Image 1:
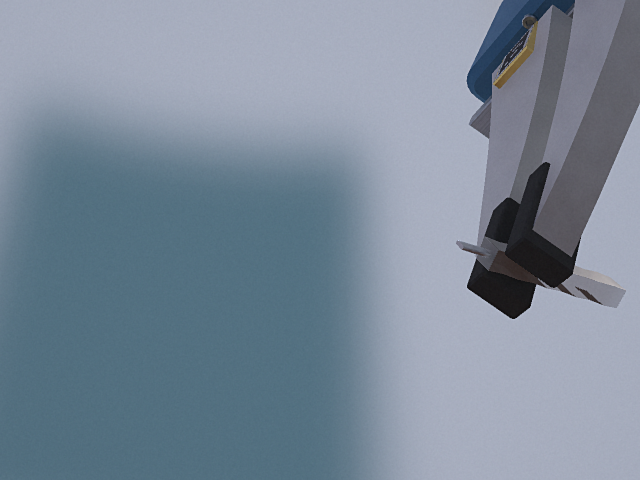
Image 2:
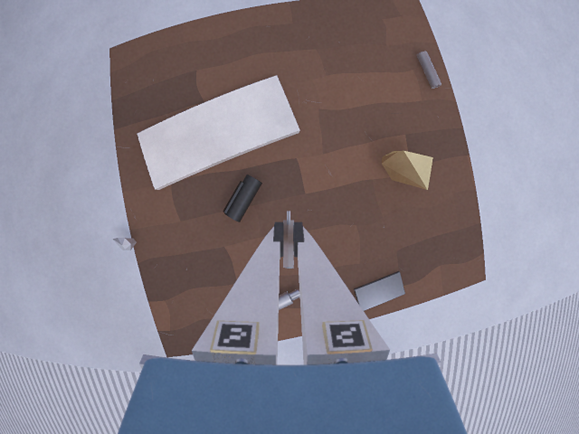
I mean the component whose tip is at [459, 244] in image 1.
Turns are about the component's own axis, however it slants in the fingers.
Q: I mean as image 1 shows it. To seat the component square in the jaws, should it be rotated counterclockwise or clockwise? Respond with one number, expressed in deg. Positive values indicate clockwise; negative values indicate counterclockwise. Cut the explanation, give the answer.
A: 32

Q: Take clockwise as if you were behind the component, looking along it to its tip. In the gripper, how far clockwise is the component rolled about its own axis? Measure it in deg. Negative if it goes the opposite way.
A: 32

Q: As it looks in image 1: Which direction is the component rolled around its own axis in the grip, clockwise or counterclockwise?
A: counterclockwise

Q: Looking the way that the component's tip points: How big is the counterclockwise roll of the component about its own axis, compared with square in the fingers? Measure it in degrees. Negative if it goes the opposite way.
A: -32
